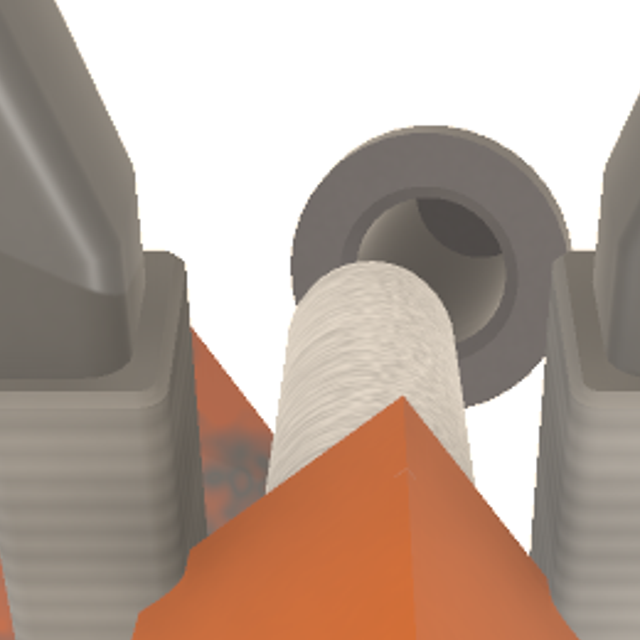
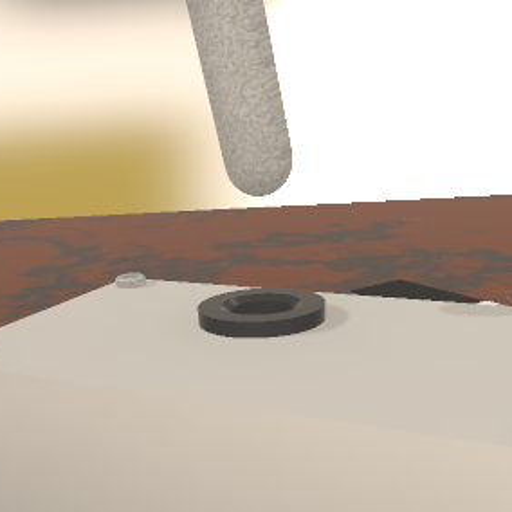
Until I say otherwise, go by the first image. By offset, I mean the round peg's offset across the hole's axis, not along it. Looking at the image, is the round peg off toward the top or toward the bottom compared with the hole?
It's off toward the top of the image.
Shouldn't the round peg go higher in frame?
No
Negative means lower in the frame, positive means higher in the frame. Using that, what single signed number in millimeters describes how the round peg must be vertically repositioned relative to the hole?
-1.9 mm
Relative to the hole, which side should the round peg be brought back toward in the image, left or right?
Right
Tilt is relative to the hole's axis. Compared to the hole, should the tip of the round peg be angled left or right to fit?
Right.
